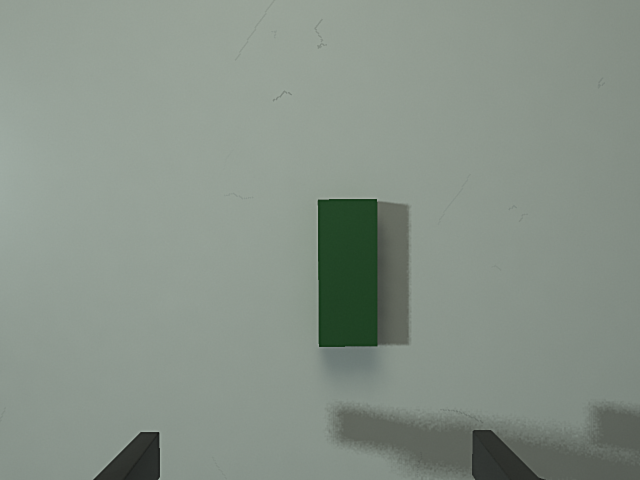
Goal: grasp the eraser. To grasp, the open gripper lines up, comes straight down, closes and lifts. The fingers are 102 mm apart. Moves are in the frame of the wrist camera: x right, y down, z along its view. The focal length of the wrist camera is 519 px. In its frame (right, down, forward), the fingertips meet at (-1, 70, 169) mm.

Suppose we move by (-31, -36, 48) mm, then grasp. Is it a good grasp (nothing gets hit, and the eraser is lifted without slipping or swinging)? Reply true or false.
false
